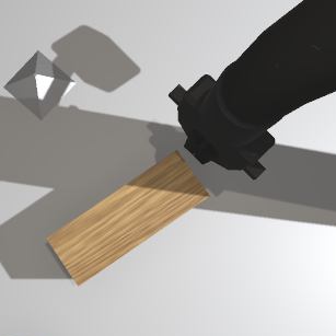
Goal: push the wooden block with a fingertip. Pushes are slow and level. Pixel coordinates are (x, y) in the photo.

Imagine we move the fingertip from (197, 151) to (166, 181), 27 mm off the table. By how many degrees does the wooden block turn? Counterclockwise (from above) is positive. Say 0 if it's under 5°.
0
